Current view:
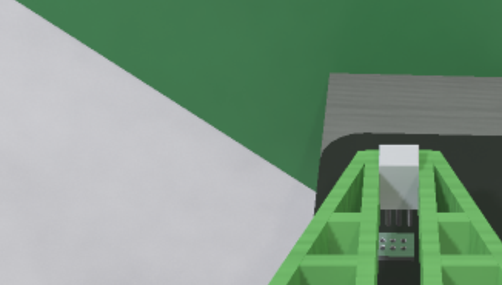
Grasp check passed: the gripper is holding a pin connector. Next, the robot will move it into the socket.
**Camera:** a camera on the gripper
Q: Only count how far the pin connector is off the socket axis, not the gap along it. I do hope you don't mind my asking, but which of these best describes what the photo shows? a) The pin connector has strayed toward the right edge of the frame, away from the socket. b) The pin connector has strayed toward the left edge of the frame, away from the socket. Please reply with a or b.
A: a

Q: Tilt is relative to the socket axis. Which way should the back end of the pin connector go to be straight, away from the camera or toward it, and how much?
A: Away from the camera, 8 degrees.

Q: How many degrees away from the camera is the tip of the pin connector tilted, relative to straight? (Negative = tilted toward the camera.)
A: 8°

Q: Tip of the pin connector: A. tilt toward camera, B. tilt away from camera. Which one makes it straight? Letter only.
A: A

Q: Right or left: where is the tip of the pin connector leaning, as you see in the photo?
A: right

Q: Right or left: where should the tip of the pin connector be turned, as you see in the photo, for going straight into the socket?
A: left
